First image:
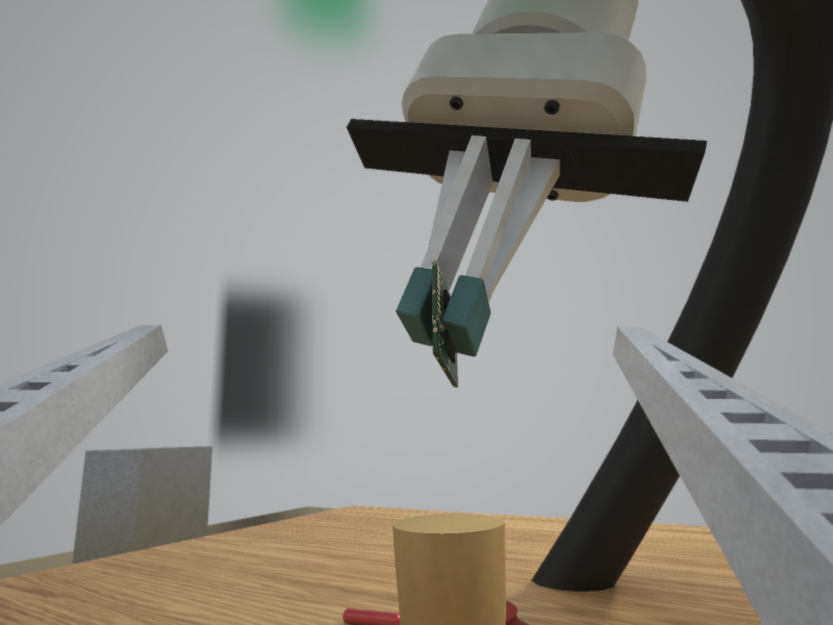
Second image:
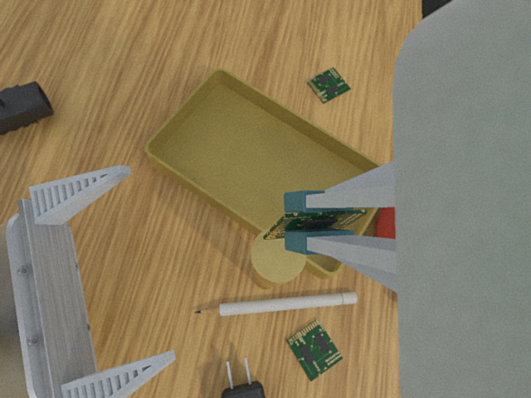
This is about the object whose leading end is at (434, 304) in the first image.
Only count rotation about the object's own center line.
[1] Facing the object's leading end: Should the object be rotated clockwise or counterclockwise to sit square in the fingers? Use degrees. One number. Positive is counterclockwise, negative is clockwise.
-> -19.7
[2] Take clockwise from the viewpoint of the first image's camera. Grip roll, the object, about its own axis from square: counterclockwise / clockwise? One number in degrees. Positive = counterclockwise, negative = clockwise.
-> 19.7
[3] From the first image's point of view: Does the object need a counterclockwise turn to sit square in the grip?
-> no
